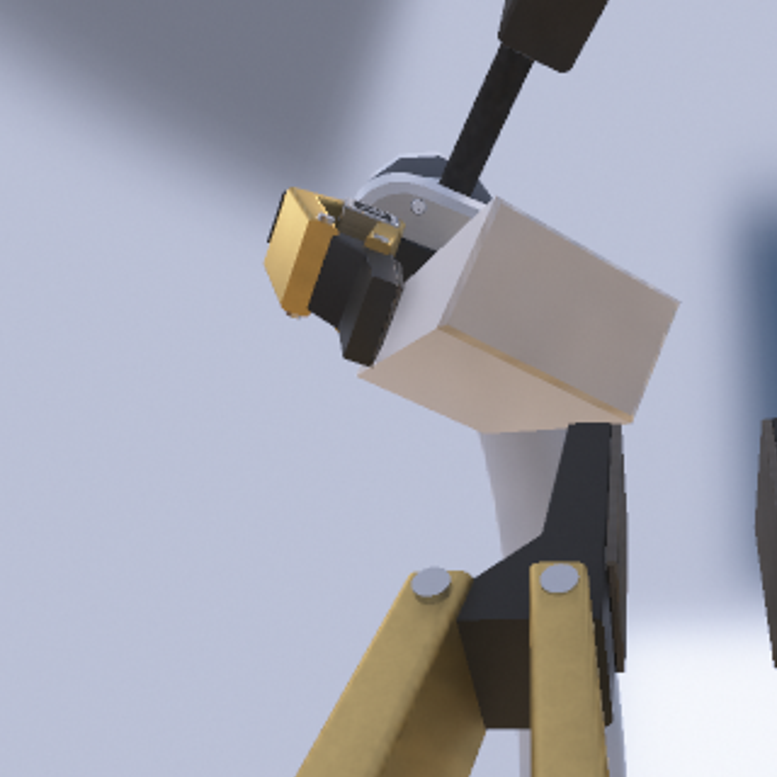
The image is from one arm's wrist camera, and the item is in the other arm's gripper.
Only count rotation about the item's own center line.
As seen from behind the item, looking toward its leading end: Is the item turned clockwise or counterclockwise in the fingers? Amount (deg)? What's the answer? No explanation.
counterclockwise, 6.6°
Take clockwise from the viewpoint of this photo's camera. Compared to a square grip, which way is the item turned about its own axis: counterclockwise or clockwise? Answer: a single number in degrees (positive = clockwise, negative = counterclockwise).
6.6
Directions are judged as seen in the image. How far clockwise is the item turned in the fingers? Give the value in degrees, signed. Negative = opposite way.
6.6
